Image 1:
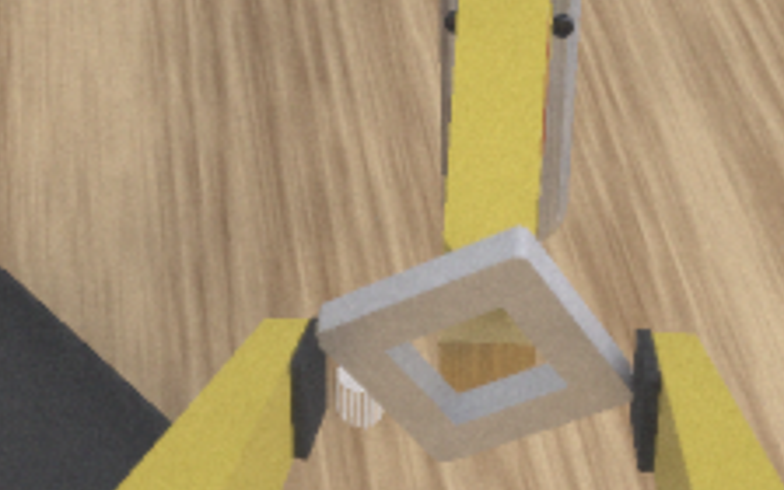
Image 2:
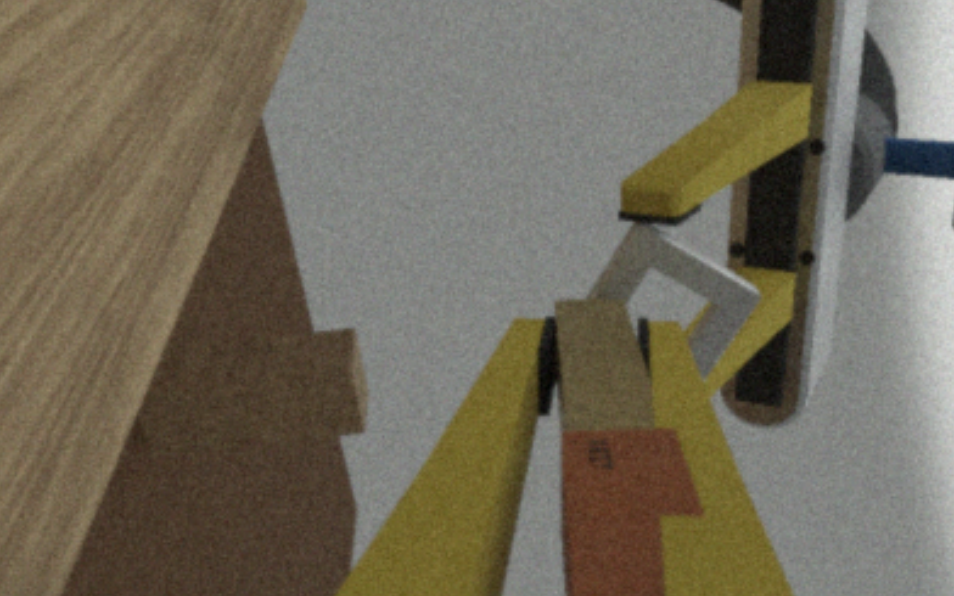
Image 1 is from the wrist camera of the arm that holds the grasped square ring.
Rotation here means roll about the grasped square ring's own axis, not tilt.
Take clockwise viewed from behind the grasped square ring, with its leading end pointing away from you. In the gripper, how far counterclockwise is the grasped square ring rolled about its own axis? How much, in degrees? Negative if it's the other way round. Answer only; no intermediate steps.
31
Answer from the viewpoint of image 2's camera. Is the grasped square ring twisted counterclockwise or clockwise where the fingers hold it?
clockwise
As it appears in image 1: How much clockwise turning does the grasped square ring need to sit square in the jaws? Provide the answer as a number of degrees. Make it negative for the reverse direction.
31
